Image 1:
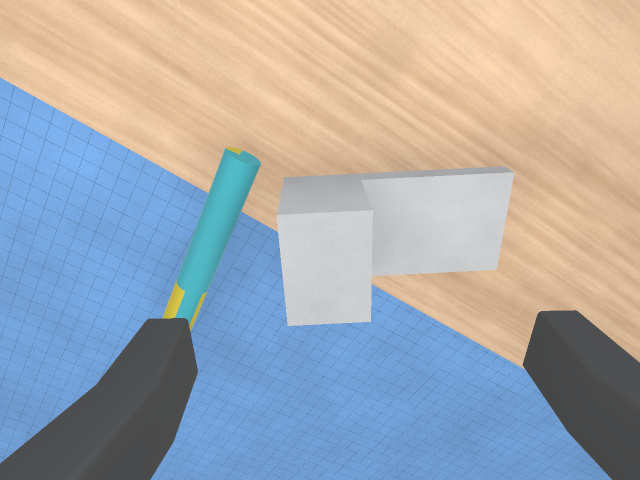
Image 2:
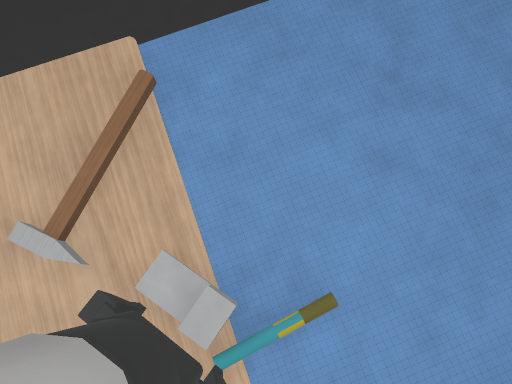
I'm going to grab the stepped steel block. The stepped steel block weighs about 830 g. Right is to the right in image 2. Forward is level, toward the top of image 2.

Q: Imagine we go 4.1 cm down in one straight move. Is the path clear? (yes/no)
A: yes
